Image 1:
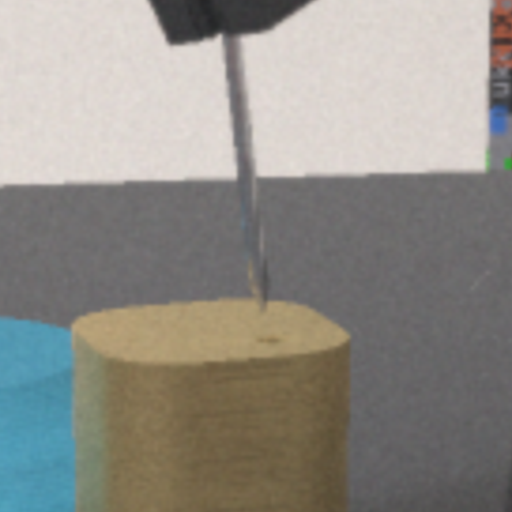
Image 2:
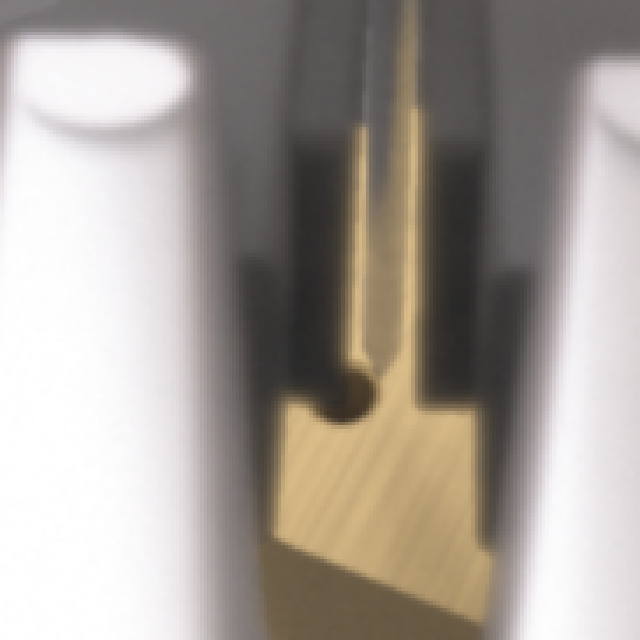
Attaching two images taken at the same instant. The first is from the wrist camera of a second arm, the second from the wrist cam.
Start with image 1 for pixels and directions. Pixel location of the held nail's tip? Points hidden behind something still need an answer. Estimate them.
[263, 314]

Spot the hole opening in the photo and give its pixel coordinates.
[272, 339]

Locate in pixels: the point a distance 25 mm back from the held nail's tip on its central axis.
[238, 95]

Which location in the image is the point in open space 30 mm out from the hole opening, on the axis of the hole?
[273, 73]

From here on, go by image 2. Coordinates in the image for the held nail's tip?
[381, 376]

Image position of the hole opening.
[342, 392]

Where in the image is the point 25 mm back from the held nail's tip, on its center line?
[391, 75]

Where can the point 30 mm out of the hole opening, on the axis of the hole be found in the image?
[249, 46]

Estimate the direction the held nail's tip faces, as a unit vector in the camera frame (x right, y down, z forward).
[0.02, 0.67, 0.74]

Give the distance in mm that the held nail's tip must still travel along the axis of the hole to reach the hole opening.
3 mm

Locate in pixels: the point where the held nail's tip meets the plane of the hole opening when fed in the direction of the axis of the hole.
[387, 400]

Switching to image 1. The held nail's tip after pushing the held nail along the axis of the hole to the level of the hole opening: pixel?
[262, 335]

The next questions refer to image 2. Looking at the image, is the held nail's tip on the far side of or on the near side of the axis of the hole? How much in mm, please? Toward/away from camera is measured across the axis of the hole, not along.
near side, 1 mm

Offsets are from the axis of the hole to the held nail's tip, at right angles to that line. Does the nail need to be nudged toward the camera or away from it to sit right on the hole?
Away from it

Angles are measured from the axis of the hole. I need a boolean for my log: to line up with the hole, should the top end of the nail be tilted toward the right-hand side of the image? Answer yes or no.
no

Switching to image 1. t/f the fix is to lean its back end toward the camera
true

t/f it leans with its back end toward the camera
false

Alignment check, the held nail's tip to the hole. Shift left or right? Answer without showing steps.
right
